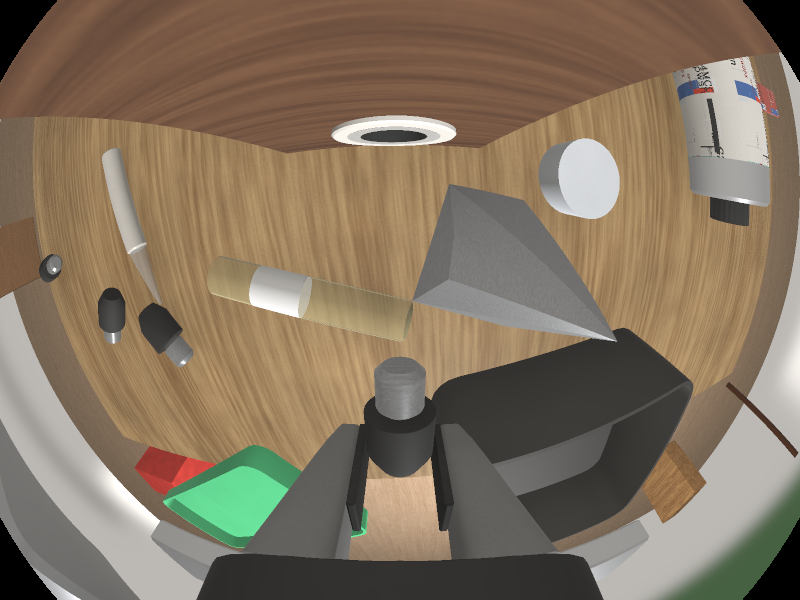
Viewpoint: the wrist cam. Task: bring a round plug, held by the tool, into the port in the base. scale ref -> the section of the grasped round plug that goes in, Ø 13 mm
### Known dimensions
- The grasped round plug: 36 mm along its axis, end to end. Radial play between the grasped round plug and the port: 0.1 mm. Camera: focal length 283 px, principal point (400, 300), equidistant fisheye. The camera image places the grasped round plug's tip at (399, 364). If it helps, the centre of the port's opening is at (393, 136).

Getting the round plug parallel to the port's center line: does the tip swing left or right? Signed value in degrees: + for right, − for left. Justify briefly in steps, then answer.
Tip at (399, 364)
30 mm back along its center line: (399, 450)
If it were straight, that would be at (400, 442)
The difference has a component of 0.8 px left
At about 3.3 px/mm, that's 0.8 / 3.3 = 0.2 mm
Its tail end leans asin(0.2 / 30) = 0° that way
Answer: 0
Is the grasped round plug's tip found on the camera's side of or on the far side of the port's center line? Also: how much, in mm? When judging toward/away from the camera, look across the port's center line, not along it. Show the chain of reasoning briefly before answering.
Tip at (399, 364), port at (393, 136)
Gap along the axis ≈ 51.8 mm
Pushed straight in, it lands at (398, 136)
Its miss has a component of 0.3 px towards the camera
Scale that way ≈ 0.94 px/mm
Offset = 0.3 / 0.94 = 0.3 mm
Answer: camera's side, 0.3 mm
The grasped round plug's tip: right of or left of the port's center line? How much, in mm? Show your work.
Tip at (399, 364), port at (393, 136)
Gap along the axis ≈ 51.8 mm
Pushed straight in, it lands at (398, 136)
Its miss has a component of 4.3 px right
Scale that way ≈ 5.07 px/mm
Offset = 4.3 / 5.07 = 0.8 mm
Answer: right, 0.8 mm
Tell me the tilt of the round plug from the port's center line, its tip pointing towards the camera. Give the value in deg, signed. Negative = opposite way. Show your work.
If it were straight, the round plug would be seen about 125° from end-on
It's seen about 119° from end-on
Its tail end leans 125 - 119 = 6° towards the camera, so its tip points away from the camera
Answer: -6
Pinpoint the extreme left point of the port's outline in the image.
(360, 137)
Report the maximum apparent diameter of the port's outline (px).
67 px
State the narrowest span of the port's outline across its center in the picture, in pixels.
12 px
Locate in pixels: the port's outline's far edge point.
(394, 142)
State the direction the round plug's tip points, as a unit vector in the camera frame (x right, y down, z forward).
[0.00, -0.96, -0.27]
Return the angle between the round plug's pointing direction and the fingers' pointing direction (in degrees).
90°
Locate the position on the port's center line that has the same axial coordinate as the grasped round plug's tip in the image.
(396, 364)
